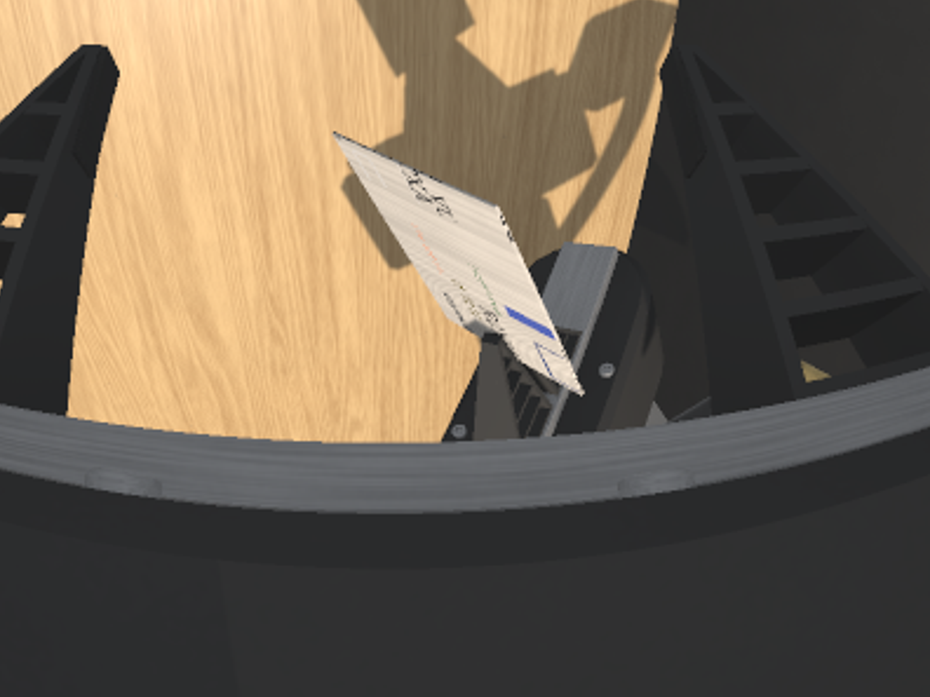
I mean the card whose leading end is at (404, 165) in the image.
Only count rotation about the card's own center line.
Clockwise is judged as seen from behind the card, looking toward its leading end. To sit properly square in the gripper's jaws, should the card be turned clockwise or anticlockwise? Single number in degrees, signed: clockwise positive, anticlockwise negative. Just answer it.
+18
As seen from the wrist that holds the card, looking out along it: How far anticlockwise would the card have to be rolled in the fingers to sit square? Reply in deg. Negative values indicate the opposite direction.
-18
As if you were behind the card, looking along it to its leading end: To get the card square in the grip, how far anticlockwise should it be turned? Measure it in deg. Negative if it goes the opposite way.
-18
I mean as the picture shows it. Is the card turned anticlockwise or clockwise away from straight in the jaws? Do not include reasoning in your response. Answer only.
Clockwise
